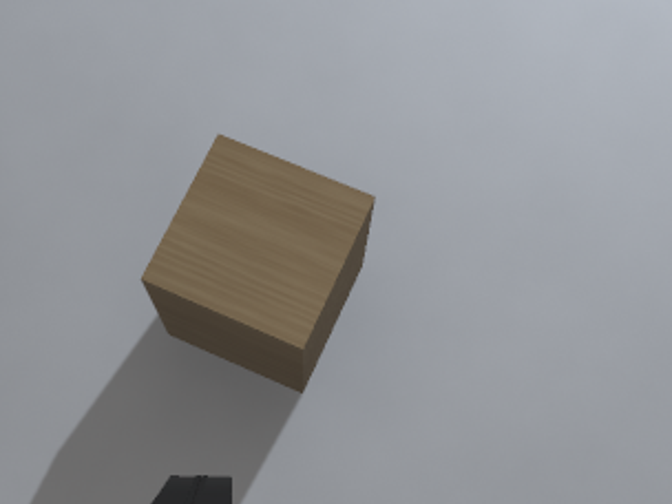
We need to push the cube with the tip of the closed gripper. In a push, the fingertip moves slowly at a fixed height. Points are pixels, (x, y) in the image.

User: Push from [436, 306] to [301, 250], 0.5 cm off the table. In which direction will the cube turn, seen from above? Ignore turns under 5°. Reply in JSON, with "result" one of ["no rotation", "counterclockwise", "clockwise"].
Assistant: {"result": "counterclockwise"}
